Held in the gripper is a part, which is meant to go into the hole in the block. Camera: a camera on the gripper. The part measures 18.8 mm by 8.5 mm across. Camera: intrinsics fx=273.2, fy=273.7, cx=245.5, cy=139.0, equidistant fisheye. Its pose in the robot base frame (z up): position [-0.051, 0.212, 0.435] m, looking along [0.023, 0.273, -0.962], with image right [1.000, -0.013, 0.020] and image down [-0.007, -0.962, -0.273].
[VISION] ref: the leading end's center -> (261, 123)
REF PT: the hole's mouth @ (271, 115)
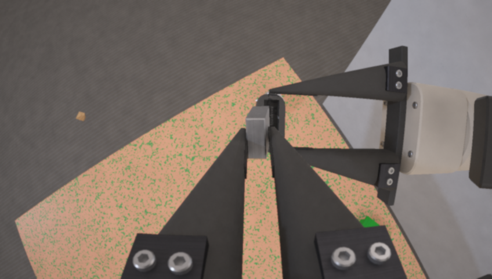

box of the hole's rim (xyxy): [263, 99, 279, 131]
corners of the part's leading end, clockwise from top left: (253, 107), (268, 106), (269, 139), (255, 139)
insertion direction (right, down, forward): [0.00, -0.15, 0.99]
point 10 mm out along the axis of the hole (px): (273, 116)
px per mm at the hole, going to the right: 1.6
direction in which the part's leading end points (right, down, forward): [0.14, -0.32, 0.94]
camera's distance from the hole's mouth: 17.1 cm
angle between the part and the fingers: 14°
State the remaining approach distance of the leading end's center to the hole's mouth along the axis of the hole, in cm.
Unclear when looking along the axis: roughly 2.20 to 4.10 cm. A look from the side would settle it.
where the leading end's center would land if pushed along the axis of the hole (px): (259, 119)
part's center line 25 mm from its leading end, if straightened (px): (264, 128)
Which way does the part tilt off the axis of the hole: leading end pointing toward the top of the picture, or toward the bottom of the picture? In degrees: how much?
up, 10°
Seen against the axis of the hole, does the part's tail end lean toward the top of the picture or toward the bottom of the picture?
down
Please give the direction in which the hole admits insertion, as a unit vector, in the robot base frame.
[0.02, 0.42, -0.91]
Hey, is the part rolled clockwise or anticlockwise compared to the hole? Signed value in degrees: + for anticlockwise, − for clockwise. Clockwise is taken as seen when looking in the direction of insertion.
3
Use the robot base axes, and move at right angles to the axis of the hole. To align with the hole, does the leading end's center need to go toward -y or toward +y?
+y
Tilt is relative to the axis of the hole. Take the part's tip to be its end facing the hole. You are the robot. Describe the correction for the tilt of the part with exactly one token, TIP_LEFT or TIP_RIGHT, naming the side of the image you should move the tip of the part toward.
TIP_LEFT
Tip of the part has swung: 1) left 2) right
2
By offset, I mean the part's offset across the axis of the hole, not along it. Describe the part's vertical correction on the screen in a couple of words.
Move it up
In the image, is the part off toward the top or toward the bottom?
Bottom
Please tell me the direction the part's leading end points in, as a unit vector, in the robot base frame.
[0.17, 0.56, -0.81]
